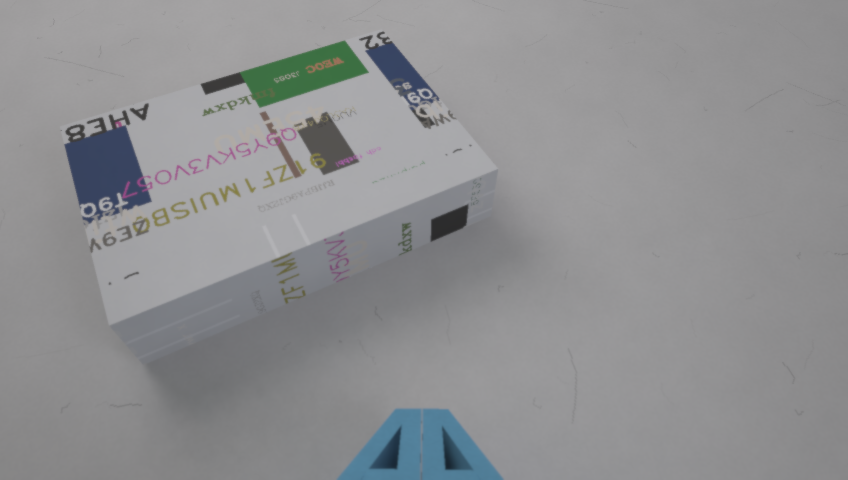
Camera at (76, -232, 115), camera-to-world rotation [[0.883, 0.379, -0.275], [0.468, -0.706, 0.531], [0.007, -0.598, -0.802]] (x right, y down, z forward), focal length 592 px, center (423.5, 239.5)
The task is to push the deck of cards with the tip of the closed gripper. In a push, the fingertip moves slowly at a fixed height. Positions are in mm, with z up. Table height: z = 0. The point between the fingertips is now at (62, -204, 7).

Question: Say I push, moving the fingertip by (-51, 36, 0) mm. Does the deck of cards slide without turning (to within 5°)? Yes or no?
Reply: Yes
